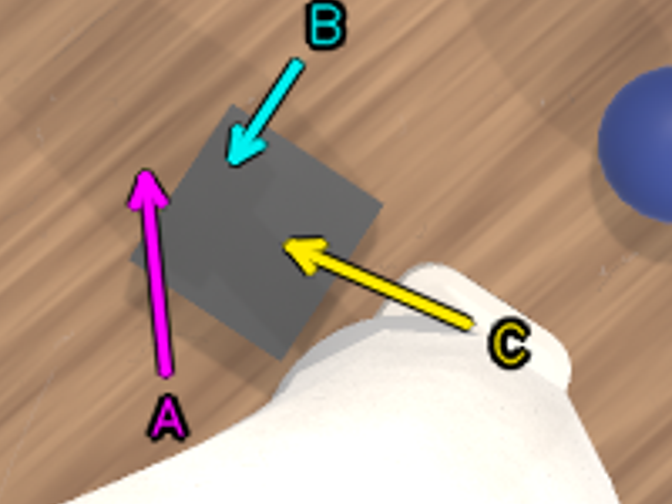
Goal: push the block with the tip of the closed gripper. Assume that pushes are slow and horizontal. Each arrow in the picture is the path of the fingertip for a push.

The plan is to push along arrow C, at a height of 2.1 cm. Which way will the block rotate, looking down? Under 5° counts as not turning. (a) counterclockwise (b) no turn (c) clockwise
b
